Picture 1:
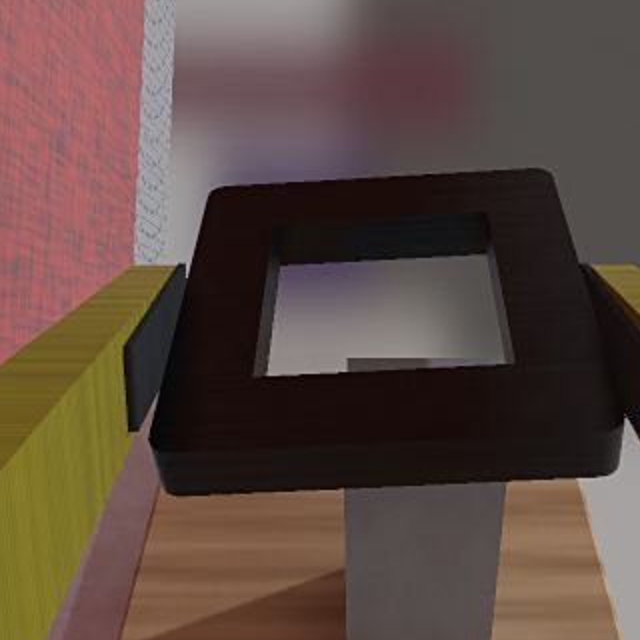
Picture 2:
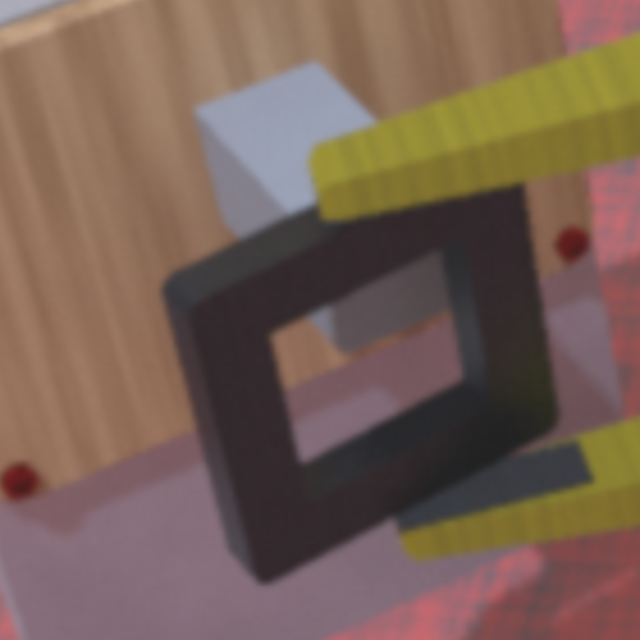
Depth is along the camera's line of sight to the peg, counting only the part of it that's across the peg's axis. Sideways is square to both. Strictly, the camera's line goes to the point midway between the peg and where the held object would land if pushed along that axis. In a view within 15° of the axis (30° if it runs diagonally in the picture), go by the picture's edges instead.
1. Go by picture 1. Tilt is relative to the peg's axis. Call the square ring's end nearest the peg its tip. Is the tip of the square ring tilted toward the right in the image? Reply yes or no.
yes
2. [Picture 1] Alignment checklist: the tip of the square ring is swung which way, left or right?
right
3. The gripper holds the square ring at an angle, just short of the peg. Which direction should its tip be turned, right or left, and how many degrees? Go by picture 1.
Left, 4 degrees
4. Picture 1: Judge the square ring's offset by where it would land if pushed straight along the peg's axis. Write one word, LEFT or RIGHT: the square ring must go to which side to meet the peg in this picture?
RIGHT
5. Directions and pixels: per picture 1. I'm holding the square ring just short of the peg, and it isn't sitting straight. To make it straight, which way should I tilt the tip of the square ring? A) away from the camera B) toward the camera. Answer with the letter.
B
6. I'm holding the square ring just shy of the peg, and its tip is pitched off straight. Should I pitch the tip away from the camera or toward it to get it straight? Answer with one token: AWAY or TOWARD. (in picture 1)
TOWARD
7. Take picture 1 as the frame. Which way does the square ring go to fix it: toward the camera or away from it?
Toward the camera, 9.3 mm.
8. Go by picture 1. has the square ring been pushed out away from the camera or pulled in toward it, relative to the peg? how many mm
pushed out away from the camera, 9.3 mm
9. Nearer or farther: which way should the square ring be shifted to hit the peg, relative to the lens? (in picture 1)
Nearer
